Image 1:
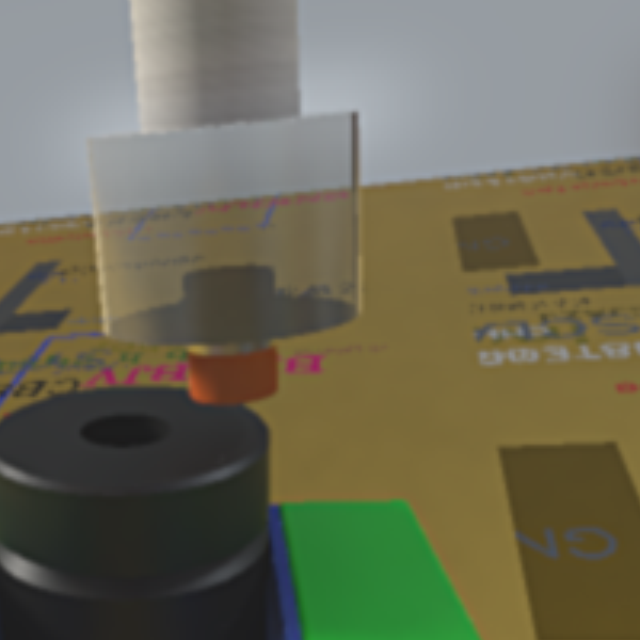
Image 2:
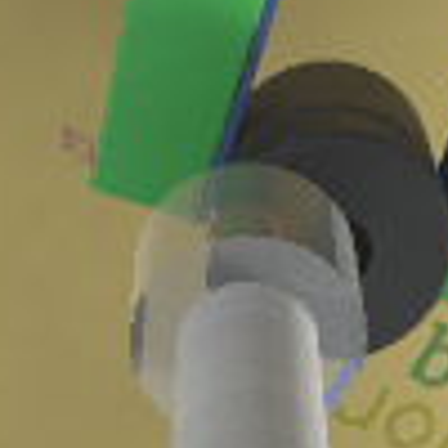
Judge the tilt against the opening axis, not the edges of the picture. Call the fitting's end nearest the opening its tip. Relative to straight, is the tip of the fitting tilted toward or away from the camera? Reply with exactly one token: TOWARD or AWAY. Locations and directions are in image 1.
TOWARD
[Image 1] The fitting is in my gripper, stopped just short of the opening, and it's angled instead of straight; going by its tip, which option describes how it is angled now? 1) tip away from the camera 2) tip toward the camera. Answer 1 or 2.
2
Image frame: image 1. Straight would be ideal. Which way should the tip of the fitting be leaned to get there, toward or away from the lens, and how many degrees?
Away from the lens, 5°
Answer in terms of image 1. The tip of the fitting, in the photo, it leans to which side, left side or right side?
right
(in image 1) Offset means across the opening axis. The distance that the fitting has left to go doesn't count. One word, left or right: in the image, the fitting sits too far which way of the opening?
right
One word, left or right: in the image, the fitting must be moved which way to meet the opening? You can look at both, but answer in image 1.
left
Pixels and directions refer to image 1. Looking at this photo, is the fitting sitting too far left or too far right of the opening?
It's sitting too far right.
